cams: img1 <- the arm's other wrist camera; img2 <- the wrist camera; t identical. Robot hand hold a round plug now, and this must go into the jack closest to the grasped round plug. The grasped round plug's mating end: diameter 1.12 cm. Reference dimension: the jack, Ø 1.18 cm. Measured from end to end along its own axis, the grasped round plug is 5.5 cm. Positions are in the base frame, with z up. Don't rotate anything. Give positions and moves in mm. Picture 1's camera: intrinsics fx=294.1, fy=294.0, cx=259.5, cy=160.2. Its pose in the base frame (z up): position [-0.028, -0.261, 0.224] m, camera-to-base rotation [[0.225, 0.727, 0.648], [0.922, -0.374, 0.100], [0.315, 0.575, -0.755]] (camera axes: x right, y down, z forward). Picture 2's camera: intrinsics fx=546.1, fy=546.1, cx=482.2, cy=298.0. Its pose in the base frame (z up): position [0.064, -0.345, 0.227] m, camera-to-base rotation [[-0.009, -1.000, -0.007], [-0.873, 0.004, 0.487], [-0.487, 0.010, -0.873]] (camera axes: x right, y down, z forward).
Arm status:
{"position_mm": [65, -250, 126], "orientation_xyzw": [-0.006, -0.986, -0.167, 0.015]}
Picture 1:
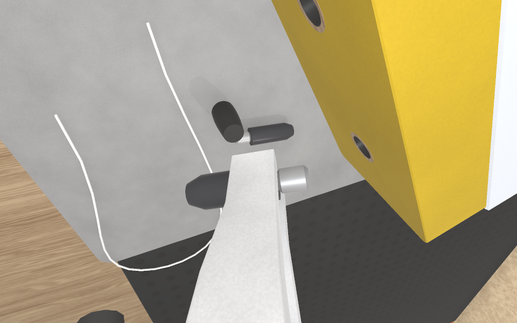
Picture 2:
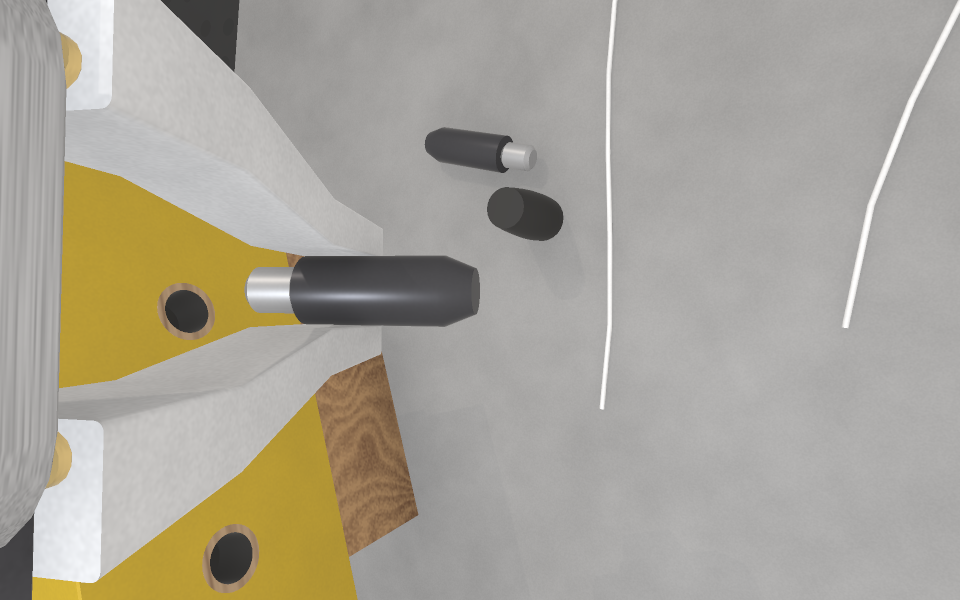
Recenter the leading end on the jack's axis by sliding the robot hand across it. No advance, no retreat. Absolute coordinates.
[67, -250, 127]
